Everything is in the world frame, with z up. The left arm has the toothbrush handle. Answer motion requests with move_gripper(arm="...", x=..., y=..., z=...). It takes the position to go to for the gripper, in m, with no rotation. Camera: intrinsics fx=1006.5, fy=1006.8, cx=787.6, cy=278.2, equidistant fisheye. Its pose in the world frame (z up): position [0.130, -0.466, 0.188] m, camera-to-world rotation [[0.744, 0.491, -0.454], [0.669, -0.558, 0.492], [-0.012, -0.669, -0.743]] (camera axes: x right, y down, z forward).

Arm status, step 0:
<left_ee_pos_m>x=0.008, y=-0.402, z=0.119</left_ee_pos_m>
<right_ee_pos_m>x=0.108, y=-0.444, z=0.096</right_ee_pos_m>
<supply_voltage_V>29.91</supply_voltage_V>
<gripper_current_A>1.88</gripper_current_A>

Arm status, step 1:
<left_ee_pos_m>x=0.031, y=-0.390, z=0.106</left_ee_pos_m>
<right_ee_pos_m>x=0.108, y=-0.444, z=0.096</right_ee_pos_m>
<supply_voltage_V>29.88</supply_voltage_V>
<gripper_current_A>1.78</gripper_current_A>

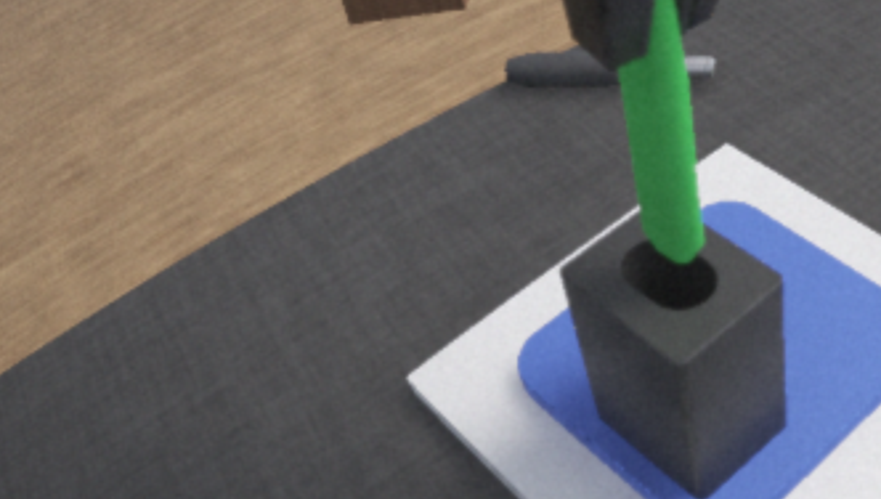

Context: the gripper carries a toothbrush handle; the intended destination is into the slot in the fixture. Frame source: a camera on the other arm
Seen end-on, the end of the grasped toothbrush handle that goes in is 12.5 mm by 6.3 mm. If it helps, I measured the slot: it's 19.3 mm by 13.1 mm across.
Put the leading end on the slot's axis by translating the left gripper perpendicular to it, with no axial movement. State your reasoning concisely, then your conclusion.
Now at x=0.031, y=-0.390, z=0.106
Move by x=-0.002, y=-0.001, z=0.000
x: 0.031 - 0.002 = 0.029
y: -0.390 - 0.001 = -0.391
z: 0.106 + 0.000 = 0.106
So: move_gripper(arm="left", x=0.029, y=-0.391, z=0.106)
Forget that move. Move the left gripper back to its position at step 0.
move_gripper(arm="left", x=0.008, y=-0.402, z=0.119)
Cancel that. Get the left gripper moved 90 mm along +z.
move_gripper(arm="left", x=0.031, y=-0.390, z=0.196)
